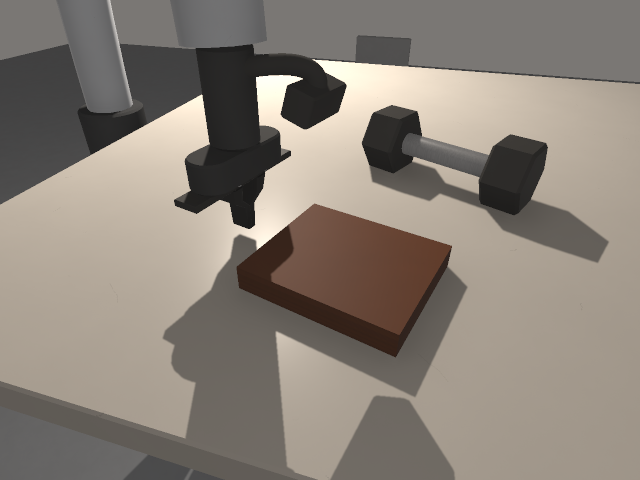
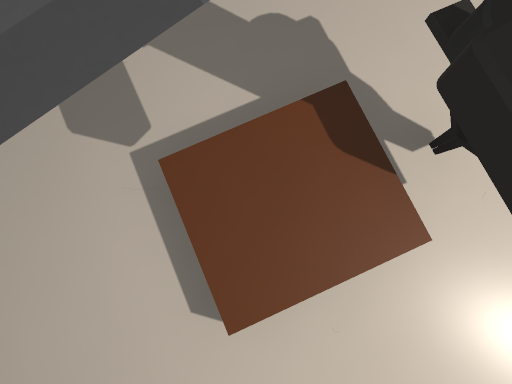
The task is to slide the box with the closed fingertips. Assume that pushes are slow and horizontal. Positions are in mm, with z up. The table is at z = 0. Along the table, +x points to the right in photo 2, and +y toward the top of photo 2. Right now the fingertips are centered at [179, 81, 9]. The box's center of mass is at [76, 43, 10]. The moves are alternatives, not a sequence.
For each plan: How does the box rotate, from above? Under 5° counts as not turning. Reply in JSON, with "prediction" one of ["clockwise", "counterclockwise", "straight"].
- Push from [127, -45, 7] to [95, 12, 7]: {"prediction": "straight"}
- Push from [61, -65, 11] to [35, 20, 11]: {"prediction": "clockwise"}
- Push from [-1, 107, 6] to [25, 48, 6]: {"prediction": "counterclockwise"}
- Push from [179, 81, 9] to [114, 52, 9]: {"prediction": "straight"}
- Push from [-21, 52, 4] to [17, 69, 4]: {"prediction": "clockwise"}
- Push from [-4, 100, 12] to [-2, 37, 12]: {"prediction": "counterclockwise"}
